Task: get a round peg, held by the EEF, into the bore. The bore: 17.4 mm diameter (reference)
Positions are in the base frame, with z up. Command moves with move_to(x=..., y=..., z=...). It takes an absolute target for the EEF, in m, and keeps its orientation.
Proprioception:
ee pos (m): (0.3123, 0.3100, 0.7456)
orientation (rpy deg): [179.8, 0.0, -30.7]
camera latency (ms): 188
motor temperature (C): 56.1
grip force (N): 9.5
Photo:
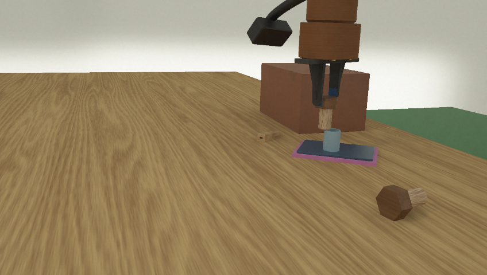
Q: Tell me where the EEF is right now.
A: (0.3123, 0.3100, 0.7456)
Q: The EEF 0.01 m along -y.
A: move_to(x=0.3123, y=0.3000, z=0.7456)
